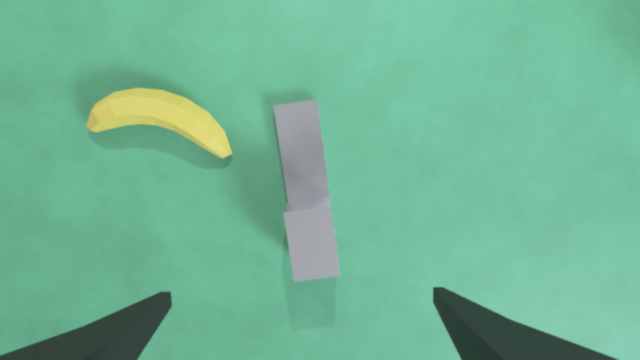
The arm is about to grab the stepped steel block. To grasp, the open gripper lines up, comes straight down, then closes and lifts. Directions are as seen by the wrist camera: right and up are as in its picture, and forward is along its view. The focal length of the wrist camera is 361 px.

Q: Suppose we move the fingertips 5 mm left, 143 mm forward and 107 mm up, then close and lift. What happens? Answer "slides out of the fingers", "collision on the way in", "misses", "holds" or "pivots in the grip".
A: misses

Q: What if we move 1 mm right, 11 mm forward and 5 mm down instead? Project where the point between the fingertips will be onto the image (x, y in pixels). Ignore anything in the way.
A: (305, 300)

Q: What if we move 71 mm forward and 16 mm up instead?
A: (307, 233)

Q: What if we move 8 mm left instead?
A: (283, 295)
